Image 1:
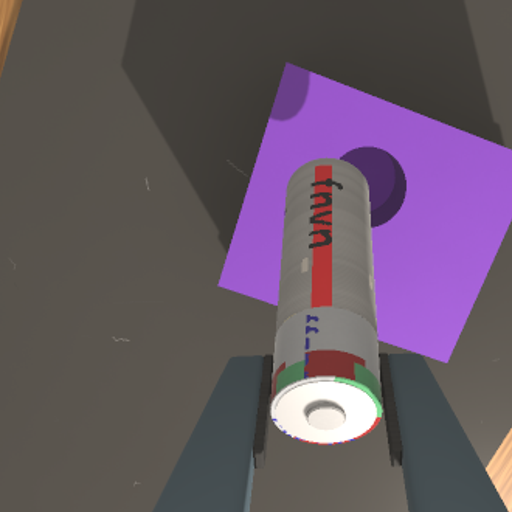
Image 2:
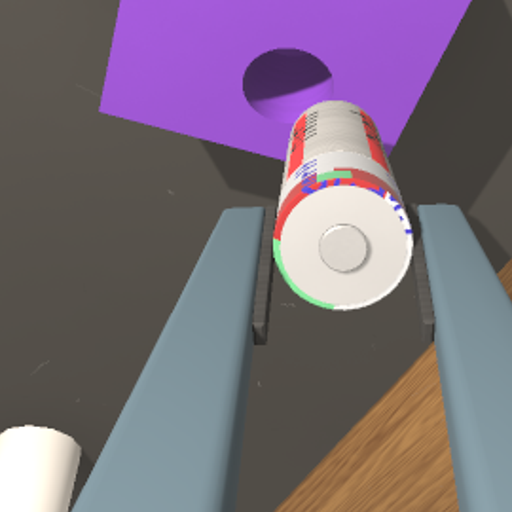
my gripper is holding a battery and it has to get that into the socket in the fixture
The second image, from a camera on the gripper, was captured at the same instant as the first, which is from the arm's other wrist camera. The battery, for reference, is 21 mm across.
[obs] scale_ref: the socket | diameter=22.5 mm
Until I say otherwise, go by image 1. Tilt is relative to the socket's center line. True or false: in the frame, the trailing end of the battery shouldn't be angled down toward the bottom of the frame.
True
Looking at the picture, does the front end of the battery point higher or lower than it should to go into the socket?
higher
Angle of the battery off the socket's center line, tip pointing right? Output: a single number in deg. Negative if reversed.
1.0
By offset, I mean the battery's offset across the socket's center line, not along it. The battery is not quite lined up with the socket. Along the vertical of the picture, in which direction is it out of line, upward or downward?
Upward
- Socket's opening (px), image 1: [366, 188]
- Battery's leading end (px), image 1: [327, 193]
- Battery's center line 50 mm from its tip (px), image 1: [326, 336]
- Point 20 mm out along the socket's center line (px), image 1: [372, 197]
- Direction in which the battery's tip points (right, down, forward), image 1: [0.01, -0.76, 0.65]
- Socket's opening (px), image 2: [288, 87]
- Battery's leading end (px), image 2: [334, 145]
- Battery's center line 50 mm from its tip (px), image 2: [340, 208]
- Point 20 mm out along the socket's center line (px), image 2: [285, 139]
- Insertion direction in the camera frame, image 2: [-0.01, -0.72, 0.70]
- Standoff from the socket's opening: 21 mm
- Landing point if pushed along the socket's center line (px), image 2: [334, 90]
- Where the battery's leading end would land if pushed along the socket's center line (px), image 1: [326, 184]
